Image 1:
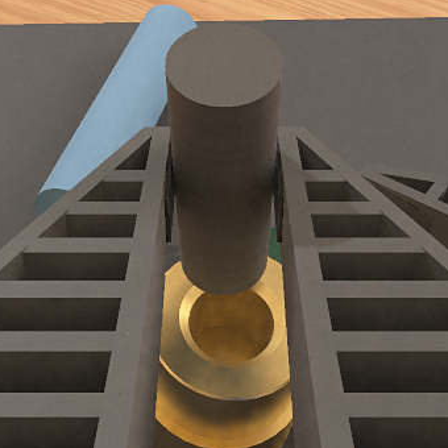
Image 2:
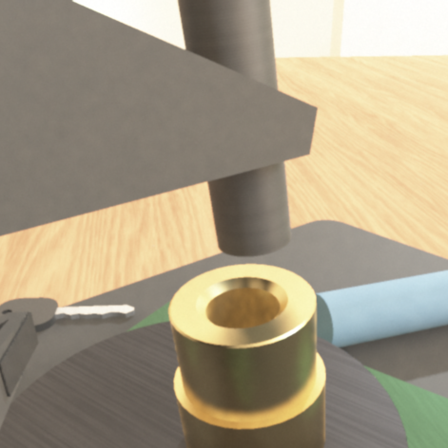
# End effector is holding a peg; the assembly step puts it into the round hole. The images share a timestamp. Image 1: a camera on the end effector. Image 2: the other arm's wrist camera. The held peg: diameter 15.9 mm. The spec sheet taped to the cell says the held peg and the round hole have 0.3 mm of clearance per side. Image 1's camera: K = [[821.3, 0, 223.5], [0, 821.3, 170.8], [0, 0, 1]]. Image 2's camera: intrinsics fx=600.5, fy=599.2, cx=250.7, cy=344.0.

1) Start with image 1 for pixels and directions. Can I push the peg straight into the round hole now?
Not yet. Swing the peg's back end 5° to the right, pivoting on its leading end. Shift the peg 3.6 mm to the right and 5.9 mm nearer to the camera. Then slide it straight in.
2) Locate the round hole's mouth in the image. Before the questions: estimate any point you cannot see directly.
(232, 318)
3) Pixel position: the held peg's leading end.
(223, 257)
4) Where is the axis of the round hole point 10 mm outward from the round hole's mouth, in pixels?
(237, 292)
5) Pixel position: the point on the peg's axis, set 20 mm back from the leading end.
(223, 193)
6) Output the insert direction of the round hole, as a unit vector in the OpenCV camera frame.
[-0.09, 0.60, 0.80]
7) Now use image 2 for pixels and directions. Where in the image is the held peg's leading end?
(254, 240)
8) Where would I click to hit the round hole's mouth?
(241, 301)
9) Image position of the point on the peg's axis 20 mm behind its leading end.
(242, 146)
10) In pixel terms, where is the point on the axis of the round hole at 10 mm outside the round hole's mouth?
(237, 261)
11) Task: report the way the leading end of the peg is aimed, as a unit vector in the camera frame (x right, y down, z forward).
[0.12, 0.83, 0.55]
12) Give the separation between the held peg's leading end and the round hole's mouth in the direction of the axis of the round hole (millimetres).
11.4 mm
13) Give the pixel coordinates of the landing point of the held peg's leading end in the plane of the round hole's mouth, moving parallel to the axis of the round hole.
(258, 285)
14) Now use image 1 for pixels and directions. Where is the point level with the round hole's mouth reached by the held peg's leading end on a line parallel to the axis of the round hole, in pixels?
(218, 287)
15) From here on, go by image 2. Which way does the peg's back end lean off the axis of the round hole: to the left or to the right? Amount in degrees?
Left, 2°
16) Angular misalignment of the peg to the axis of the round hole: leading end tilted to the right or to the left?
Right
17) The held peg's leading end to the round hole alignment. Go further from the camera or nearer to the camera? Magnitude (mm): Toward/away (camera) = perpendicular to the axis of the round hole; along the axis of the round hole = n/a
Nearer, 5.8 mm
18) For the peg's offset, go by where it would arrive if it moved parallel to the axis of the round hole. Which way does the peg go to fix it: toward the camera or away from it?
Toward the camera, 5.8 mm.
